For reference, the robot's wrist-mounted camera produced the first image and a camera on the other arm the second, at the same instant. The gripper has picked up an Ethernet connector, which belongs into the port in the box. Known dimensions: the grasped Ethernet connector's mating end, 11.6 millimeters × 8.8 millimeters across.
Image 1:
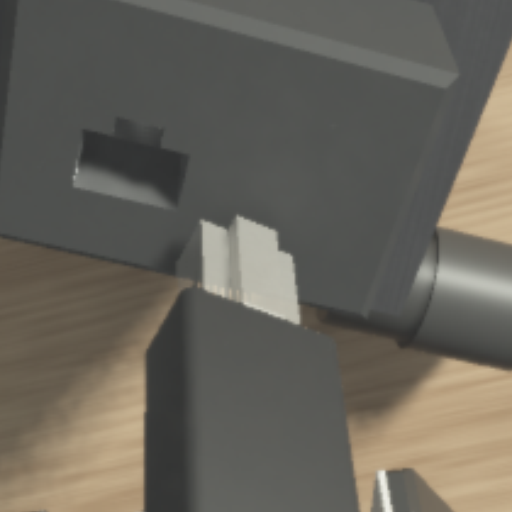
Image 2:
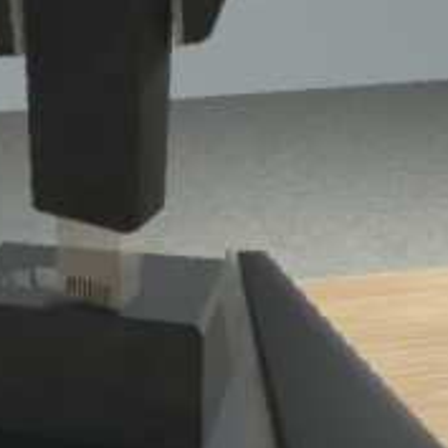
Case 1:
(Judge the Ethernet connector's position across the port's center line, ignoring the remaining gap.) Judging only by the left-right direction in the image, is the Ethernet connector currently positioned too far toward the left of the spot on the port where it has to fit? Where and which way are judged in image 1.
No

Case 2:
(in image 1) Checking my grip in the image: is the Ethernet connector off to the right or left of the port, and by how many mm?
Right, 12 mm

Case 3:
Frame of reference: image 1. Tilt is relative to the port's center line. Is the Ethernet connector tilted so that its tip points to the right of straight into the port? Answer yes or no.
no

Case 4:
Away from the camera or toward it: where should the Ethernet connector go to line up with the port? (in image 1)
Toward it

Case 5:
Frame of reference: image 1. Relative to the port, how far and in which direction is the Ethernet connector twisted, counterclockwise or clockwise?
It's twisted 13° clockwise.

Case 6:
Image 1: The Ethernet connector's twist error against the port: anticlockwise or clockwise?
The twist error is clockwise.

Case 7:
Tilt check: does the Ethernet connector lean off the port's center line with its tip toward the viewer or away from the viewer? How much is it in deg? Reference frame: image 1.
Toward, 8°

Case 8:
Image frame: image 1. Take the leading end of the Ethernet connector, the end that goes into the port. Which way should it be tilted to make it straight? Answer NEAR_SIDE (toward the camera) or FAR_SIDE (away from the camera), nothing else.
FAR_SIDE

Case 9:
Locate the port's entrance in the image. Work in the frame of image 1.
(131, 170)

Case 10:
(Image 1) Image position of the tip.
(234, 257)

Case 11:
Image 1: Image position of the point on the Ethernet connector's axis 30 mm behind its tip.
(247, 449)

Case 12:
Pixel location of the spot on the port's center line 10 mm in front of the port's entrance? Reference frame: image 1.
(124, 213)

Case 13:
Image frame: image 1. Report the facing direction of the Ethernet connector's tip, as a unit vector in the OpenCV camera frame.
[-0.06, -0.78, 0.62]

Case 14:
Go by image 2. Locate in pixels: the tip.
(98, 292)

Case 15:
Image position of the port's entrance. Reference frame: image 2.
(36, 279)

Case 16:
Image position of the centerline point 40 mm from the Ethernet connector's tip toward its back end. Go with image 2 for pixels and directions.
(97, 47)

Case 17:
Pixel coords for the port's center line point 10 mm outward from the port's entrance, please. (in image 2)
(33, 225)

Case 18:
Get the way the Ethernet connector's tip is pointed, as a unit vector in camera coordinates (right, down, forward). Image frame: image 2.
[0.02, 0.88, 0.48]

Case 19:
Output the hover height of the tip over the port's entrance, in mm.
2 mm

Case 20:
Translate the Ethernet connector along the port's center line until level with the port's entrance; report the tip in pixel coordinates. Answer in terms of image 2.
(98, 301)

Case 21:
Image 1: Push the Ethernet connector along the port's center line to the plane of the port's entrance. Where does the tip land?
(234, 250)

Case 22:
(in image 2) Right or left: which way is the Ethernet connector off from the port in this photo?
It's off to the right.

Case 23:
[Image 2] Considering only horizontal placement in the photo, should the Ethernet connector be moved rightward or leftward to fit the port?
It should be moved leftward.
